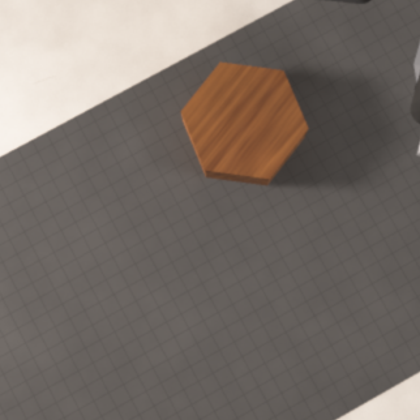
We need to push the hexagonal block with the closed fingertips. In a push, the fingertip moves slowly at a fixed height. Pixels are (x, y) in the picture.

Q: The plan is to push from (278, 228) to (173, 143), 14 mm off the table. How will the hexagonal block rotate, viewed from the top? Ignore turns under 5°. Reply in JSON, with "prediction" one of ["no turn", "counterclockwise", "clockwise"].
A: {"prediction": "clockwise"}
